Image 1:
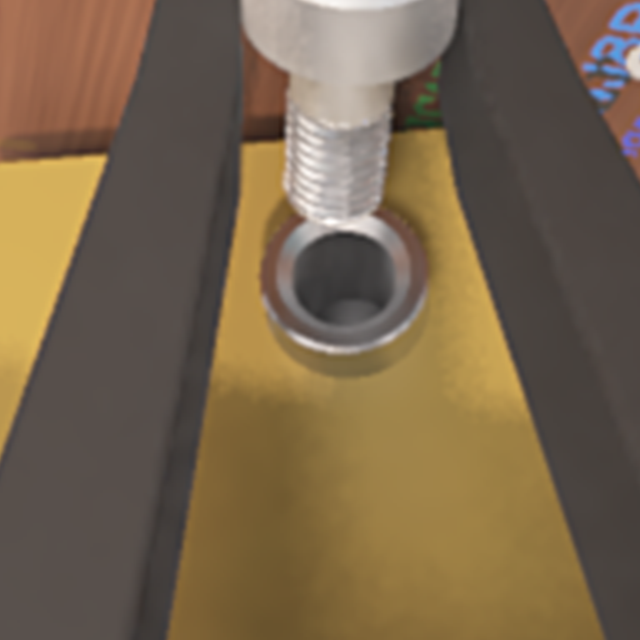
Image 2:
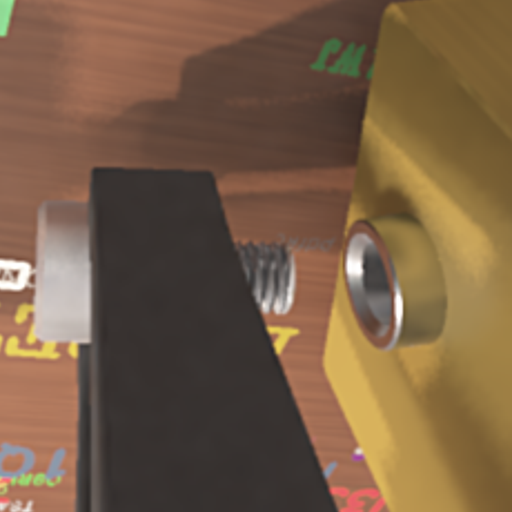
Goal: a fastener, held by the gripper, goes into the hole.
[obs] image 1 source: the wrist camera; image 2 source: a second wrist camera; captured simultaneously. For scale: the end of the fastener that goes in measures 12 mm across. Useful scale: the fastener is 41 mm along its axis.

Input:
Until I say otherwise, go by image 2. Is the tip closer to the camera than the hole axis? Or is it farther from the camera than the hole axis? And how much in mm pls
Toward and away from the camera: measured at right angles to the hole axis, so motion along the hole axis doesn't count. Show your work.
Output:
Image 2: tip at (285, 278), hole at (368, 284)
Image 1: tip at (333, 188), hole at (343, 270)
Let g be the gap along the axis, d the offset away from image 2's camera, and s the offset downward in image 2
s ≈ -3.1 mm
In image 2 it looks 12.4 mm out along the axis: 0.93 g + 0.36 d = 12.4
In image 1 it looks 0.1 mm across the axis (right is positive): -0.7 d - 0.71 s = 0.1
Solving: g = 12.2 mm, d = 3.0 mm
Answer: 3.0 mm farther

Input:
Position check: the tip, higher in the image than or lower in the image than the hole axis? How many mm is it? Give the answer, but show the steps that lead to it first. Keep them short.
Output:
Tip at (285, 278), hole at (368, 284)
Gap along the axis ≈ 12.2 mm
Pushed straight in, it lands at (357, 267)
Its miss has a component of 19.1 px up in the image
Scale that way ≈ 6.23 px/mm
Offset = 19.1 / 6.23 = 3.1 mm
Answer: 3.1 mm higher
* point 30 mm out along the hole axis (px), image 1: (325, 133)
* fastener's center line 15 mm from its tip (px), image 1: (340, 101)
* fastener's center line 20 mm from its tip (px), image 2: (163, 274)
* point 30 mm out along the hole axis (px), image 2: (184, 312)
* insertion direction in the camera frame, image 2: [0.99, -0.14, 0.05]
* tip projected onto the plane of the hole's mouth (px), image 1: (340, 240)
